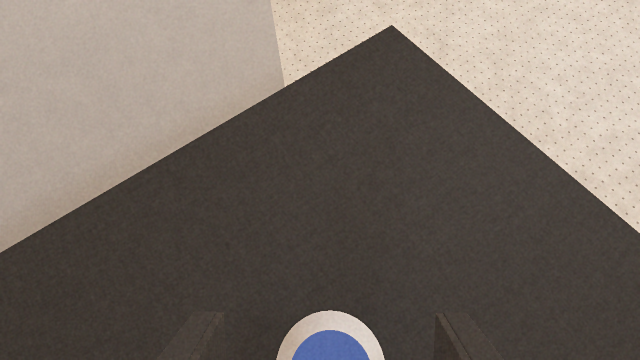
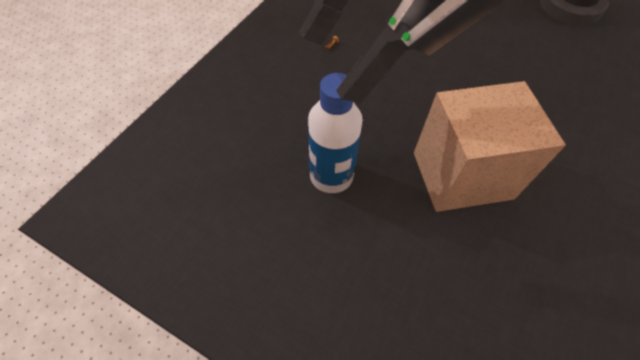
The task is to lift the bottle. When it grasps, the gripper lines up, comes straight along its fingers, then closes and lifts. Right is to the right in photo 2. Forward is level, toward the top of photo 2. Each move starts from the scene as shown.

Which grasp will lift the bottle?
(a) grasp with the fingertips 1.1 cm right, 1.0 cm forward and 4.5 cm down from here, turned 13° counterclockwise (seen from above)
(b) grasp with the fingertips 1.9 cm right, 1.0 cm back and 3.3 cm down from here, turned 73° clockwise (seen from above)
(a)

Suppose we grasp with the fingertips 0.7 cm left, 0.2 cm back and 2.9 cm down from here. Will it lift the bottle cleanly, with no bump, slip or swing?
Yes

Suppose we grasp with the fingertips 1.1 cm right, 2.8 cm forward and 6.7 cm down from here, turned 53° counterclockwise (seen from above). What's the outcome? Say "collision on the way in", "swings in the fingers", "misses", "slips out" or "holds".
slips out
